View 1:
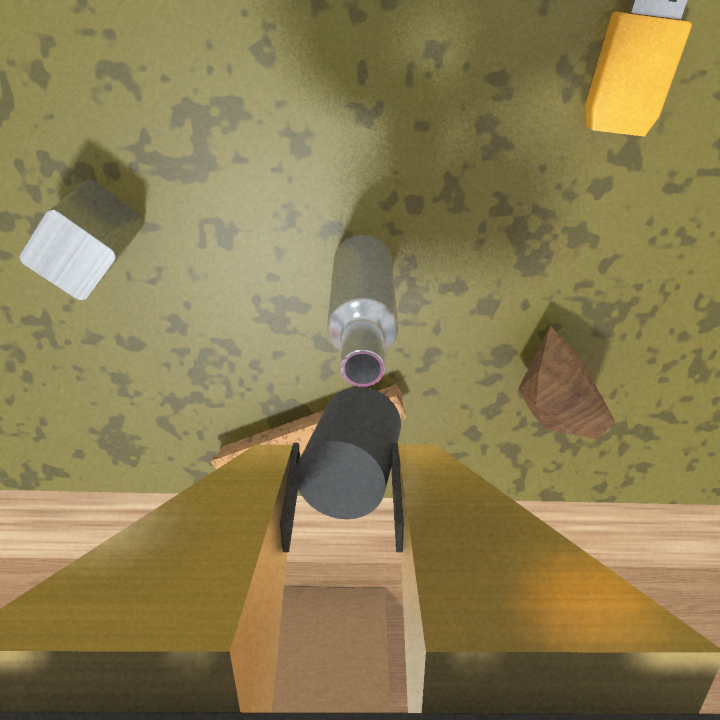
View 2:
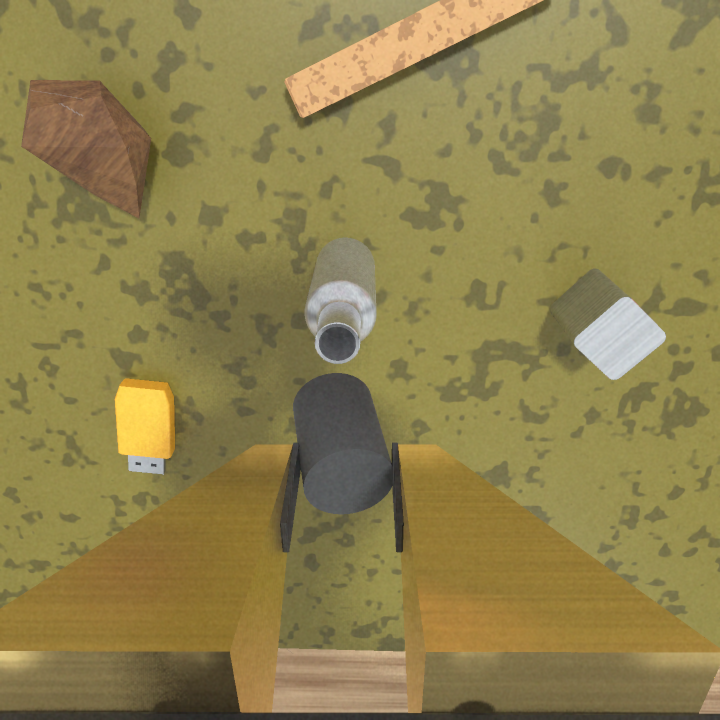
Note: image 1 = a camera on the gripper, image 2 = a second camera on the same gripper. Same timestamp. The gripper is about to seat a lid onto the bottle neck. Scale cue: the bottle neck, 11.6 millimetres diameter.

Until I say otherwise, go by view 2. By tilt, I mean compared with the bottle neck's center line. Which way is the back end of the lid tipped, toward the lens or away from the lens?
Away from the lens
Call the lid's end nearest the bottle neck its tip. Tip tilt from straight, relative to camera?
9° toward the camera.
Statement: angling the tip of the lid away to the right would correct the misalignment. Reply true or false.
true
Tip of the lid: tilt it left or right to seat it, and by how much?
Right by 11°
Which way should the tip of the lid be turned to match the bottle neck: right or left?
Right
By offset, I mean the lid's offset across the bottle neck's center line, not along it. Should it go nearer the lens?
Yes
